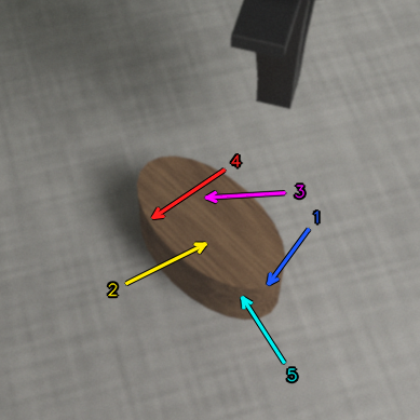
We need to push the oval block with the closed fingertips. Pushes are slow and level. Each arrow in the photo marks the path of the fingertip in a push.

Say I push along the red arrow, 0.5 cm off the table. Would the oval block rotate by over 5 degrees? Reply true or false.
true
